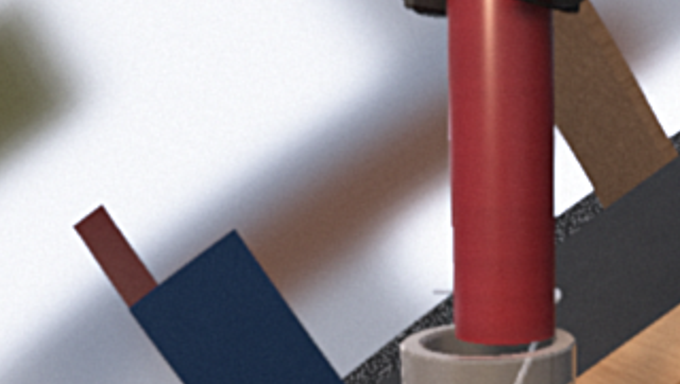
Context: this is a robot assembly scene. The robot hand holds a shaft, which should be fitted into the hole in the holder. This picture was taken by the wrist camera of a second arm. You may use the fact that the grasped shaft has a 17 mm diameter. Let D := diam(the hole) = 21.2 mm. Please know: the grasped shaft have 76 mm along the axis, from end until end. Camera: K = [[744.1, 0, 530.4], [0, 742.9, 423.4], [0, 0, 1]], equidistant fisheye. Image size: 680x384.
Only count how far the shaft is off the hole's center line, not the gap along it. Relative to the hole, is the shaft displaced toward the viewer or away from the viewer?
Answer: Away from the viewer
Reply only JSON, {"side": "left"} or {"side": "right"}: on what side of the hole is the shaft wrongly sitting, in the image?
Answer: {"side": "right"}
